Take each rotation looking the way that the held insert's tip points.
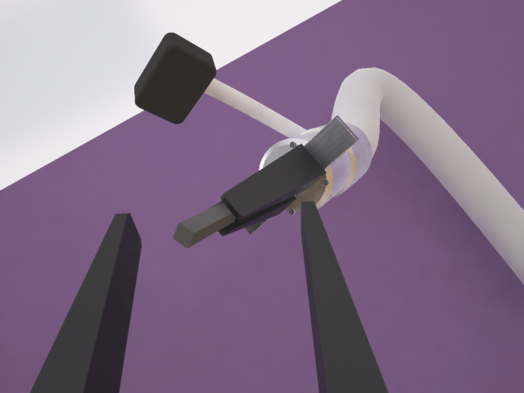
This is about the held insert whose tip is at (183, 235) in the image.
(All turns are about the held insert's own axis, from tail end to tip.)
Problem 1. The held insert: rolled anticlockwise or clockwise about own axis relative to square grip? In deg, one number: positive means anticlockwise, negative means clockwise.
-19

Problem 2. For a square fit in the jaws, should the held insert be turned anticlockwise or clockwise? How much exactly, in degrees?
19 deg anticlockwise

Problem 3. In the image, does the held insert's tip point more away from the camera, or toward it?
Toward
